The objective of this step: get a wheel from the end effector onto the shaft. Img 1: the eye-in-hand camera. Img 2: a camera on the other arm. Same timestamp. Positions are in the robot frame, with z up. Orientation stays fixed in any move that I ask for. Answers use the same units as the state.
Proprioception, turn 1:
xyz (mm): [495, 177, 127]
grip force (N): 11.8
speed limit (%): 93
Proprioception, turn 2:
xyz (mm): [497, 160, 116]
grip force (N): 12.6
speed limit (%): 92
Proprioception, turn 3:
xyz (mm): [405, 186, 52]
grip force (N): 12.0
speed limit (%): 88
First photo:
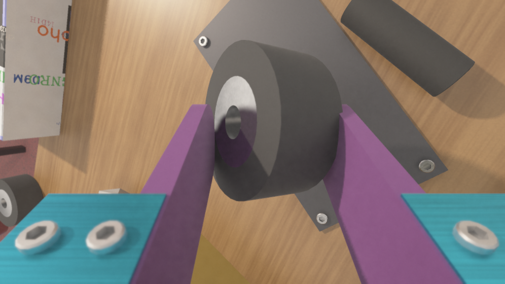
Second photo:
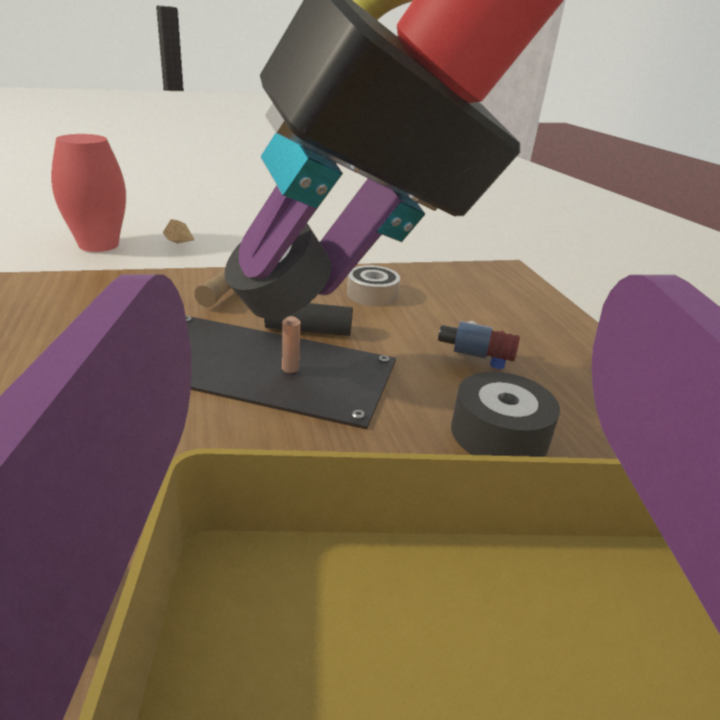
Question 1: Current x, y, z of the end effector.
[405, 186, 52]

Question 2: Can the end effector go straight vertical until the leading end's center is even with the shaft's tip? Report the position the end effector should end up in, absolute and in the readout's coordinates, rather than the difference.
[405, 186, 35]

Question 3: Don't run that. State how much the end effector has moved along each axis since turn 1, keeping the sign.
[-90, 9, -75]

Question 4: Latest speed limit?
88%
